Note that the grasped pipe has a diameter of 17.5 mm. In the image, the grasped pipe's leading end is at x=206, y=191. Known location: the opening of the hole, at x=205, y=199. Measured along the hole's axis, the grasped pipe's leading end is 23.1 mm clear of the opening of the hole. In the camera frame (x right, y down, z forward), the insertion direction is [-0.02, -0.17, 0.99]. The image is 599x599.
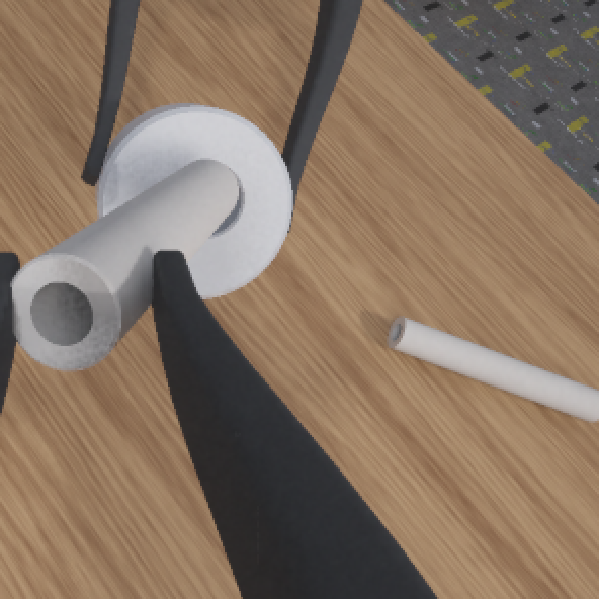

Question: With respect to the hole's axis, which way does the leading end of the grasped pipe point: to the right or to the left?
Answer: Right

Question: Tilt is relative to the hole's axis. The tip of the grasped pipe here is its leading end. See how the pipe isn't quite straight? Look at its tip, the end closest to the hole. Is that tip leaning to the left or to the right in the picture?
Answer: Right

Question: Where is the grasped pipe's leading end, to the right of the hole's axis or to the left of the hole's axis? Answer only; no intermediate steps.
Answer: Left

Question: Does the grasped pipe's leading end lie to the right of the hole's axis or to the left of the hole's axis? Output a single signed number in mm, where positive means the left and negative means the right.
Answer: 3.1

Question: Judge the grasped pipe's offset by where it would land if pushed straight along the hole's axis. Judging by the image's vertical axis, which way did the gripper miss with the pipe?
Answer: Up

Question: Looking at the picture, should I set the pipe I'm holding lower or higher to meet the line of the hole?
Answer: lower

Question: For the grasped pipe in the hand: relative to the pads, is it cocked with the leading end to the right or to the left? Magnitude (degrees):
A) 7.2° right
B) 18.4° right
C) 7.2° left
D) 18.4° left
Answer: B

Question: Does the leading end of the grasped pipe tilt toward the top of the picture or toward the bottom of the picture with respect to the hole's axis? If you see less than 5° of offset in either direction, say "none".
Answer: none

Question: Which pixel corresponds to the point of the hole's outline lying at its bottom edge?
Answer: x=204, y=236

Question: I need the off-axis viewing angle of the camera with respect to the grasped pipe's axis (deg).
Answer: 13.5°

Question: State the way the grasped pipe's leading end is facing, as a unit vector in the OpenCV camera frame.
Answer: [0.29, -0.19, 0.94]

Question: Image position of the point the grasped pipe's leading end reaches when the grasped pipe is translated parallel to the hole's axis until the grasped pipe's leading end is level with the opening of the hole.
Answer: x=195, y=180

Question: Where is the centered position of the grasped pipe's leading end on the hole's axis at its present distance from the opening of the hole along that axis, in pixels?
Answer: x=217, y=211

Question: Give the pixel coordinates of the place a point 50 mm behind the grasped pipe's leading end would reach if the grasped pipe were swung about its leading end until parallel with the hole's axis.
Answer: x=239, y=222
